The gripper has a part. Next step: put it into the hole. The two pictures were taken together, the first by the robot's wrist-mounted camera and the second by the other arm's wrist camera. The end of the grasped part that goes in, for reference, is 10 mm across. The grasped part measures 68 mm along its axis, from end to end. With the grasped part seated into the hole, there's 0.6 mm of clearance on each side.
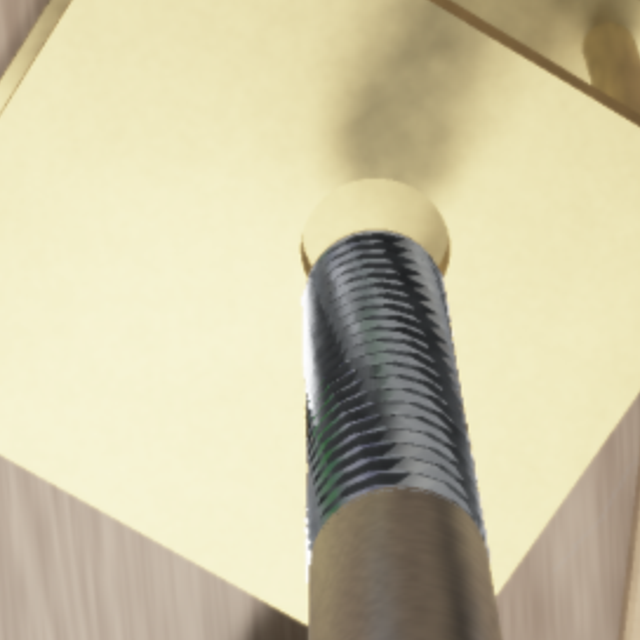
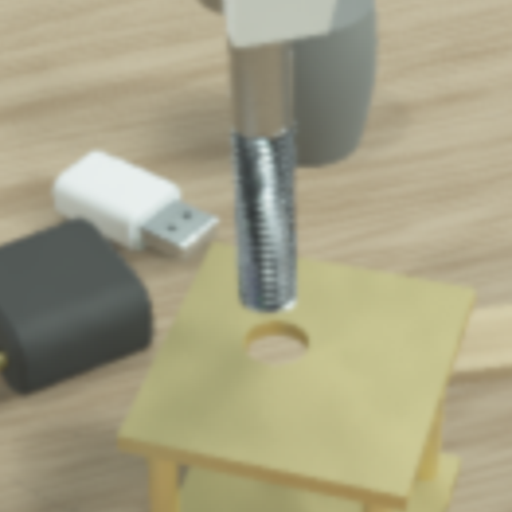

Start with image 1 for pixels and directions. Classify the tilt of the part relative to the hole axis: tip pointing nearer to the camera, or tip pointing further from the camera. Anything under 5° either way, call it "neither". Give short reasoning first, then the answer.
Tip at (374, 292)
30 mm back along its center line: (394, 523)
If it were straight, that would be at (372, 530)
The difference has a component of 6.7 px nearer to the camera
At about 16.4 px/mm, that's 6.7 / 16.4 = 0.4 mm
Its tail end leans asin(0.4 / 30) = 1° that way, so its tip points further from the camera
Answer: neither

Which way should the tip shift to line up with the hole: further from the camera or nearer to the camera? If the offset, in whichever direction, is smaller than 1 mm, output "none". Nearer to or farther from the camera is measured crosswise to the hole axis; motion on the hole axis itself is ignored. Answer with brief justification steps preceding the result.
Image 1: tip at (374, 292), hole at (375, 249)
Image 2: tip at (267, 297), hole at (276, 342)
Let g be the gap along the axis, d the offset away from image 1's camera, and s the offset to the right in image 1
s ≈ -0.1 mm
In image 1 it looks 2.9 mm out along the axis: 0.41 g + 0.91 d = 2.9
In image 2 it looks 7.5 mm out along the axis: 0.75 g + 0.18 d + 0.64 s = 7.5
Solving: g = 10.5 mm, d = -1.5 mm
Answer: further

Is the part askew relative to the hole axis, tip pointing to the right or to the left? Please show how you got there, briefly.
Tip at (374, 292)
30 mm back along its center line: (394, 523)
If it were straight, that would be at (372, 530)
The difference has a component of 21.7 px to the right
At about 18.04 px/mm, that's 21.7 / 18.04 = 1.2 mm
Its tail end leans asin(1.2 / 30) = 2° that way, so its tip points to the left
Answer: left
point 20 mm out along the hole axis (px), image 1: (374, 378)
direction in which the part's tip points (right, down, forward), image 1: [-0.06, -0.19, 0.98]
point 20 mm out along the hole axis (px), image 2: (276, 250)
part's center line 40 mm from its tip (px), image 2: (261, 92)
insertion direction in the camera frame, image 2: [0.06, 0.76, 0.64]
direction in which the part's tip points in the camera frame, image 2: [0.08, 0.79, 0.61]
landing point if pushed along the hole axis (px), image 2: (268, 344)
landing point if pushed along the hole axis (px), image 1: (374, 230)
